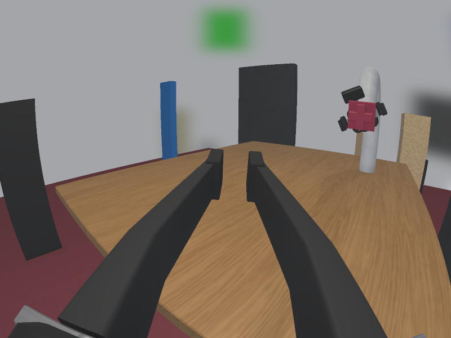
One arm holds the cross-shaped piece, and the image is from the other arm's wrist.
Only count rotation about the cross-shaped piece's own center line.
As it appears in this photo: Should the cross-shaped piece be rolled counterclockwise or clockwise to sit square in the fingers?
counterclockwise
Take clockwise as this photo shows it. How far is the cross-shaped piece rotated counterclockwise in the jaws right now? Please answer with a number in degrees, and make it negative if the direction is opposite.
-26
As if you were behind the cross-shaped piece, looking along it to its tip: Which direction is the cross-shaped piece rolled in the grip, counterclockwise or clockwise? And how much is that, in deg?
counterclockwise, 26°
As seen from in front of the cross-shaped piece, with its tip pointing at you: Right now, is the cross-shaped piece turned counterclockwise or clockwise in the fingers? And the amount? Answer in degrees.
clockwise, 26°
